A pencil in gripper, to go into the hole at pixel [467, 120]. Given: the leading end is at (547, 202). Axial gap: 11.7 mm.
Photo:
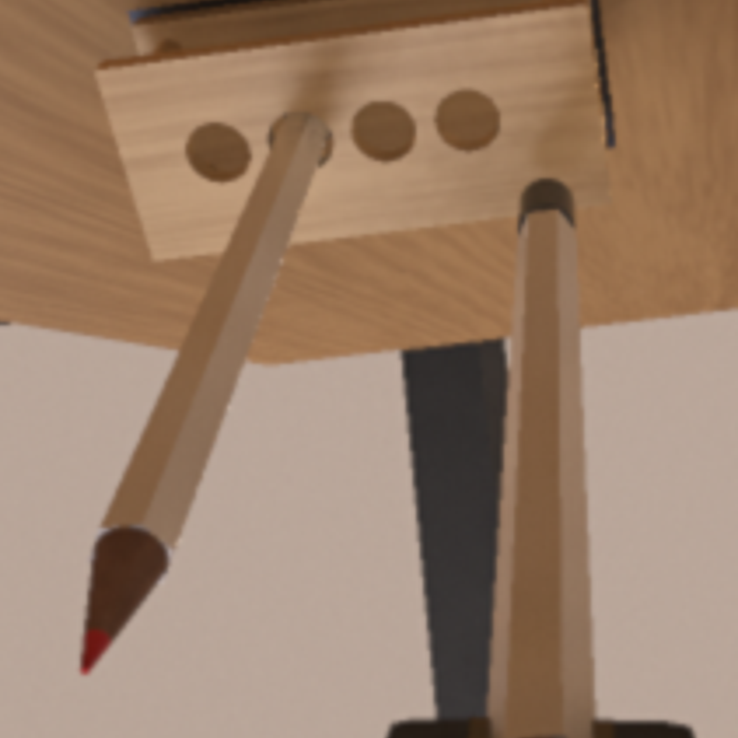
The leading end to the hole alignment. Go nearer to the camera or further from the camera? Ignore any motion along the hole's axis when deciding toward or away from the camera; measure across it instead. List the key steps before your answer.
Leading end at (547, 202), hole at (467, 120)
Gap along the axis ≈ 11.7 mm
Pushed straight in, it lands at (547, 171)
Its miss has a component of 43.8 px further from the camera
Scale that way ≈ 5.71 px/mm
Offset = 43.8 / 5.71 = 7.7 mm
Answer: nearer
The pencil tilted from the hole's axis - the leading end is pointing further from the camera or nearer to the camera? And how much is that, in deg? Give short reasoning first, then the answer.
If it were straight, the pencil would be seen about 26° from end-on
It's seen about 20° from end-on
Its tail end leans 26 - 20 = 6° nearer to the camera, so its leading end points further from the camera
Answer: 6° further
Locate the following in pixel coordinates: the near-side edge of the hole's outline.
(469, 89)
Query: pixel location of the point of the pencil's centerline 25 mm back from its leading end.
(546, 263)
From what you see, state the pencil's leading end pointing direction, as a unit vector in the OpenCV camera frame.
[0.01, -0.39, 0.92]
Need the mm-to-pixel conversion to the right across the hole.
6.3
